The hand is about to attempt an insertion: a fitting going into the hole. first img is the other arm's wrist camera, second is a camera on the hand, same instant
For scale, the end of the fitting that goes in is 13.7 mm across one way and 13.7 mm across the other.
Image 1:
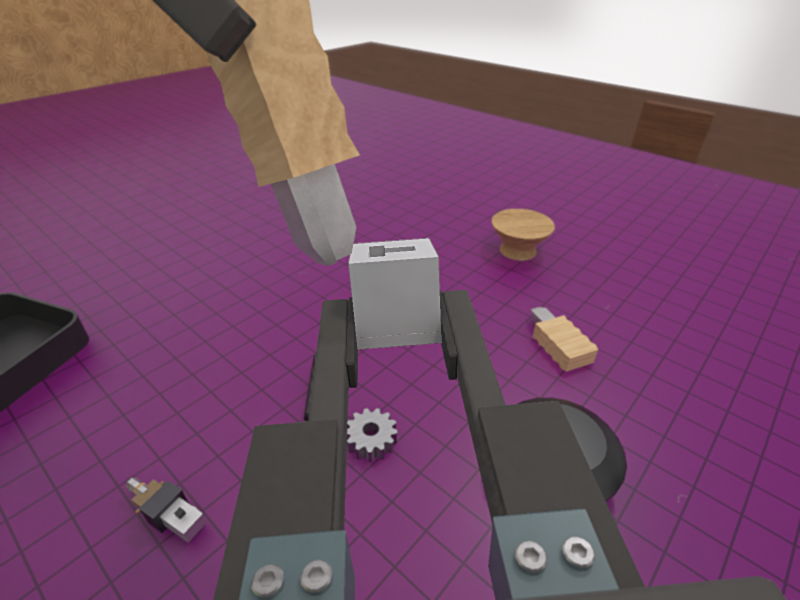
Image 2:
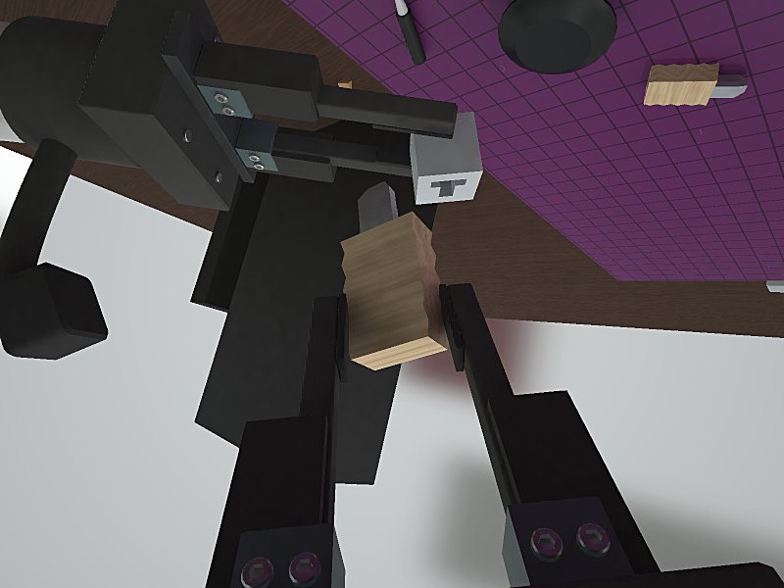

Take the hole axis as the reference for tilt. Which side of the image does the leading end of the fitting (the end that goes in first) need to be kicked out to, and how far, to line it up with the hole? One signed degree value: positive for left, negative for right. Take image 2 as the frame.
-1.8°
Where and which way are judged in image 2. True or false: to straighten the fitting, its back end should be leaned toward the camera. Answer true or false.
false
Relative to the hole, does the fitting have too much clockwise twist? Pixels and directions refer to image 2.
No.
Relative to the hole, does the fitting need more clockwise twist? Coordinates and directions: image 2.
Yes.
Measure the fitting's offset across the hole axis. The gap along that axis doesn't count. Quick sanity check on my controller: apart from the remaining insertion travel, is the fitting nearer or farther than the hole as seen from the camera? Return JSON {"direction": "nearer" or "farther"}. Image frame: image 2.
{"direction": "nearer"}
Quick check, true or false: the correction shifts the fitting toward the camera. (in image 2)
False
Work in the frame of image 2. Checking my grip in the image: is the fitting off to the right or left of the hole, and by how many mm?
Left, 26.6 mm
